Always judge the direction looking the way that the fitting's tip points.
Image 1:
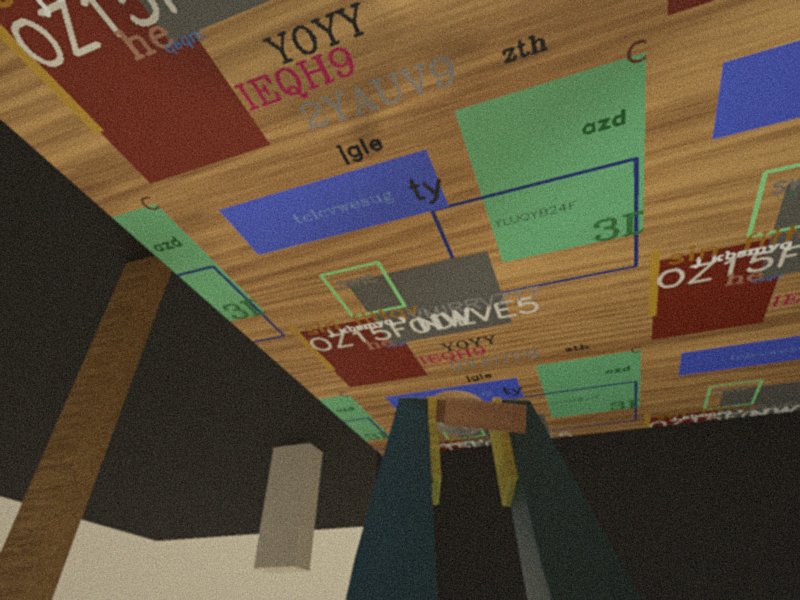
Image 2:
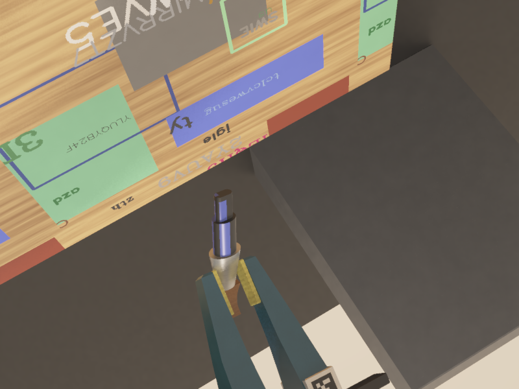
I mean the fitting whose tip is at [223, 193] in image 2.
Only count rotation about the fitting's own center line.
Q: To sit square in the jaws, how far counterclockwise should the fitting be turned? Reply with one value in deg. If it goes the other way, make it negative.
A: 4.2
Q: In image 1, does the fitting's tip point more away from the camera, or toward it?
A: Away
